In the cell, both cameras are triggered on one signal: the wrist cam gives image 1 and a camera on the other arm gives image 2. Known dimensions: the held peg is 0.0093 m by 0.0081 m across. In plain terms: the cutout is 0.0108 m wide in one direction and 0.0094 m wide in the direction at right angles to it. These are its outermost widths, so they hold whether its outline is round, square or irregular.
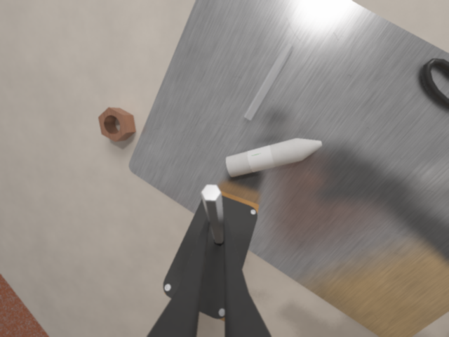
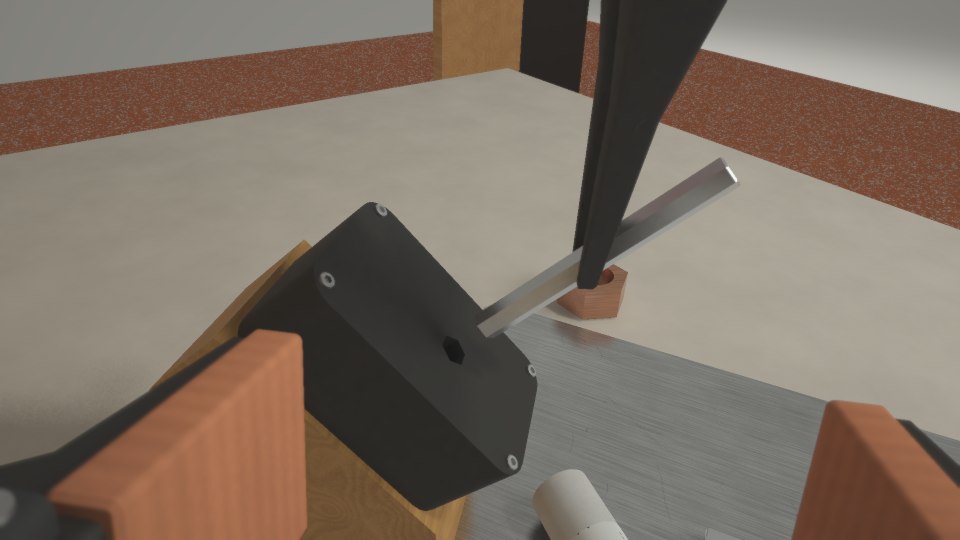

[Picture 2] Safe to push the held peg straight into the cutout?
No. Swing the held peg's rear end 3 degrees to the near side, pivoting on its tip. Turn it 19 degrees clockwise, as seen from its rear end. Shift the held peg 1 mm toward the bottom of the picture and 1 mm to the far side. Then slide it straight in.
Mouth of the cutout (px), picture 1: (219, 239)
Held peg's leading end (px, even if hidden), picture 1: (219, 238)
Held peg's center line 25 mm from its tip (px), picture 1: (217, 229)
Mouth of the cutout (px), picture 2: (453, 350)
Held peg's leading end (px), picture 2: (484, 326)
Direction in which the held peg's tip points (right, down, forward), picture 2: [-0.75, 0.51, 0.42]
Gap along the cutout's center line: 15 mm
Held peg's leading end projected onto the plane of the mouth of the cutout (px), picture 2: (450, 346)
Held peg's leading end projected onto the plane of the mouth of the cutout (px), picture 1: (218, 241)
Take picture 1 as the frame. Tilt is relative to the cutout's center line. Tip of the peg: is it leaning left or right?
Right.
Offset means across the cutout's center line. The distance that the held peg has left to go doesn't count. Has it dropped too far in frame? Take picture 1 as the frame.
Yes
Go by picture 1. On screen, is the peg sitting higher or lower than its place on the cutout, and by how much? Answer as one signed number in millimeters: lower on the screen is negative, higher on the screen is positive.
-2 mm
